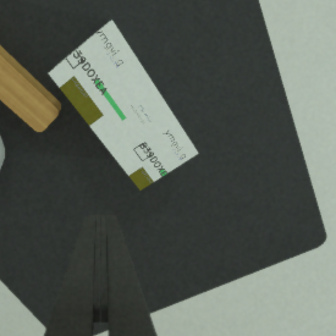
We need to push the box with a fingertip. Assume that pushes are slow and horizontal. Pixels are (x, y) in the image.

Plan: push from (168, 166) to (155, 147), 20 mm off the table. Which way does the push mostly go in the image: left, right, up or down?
up

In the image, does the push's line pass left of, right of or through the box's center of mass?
Through it

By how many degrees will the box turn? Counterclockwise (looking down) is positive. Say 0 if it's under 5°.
0
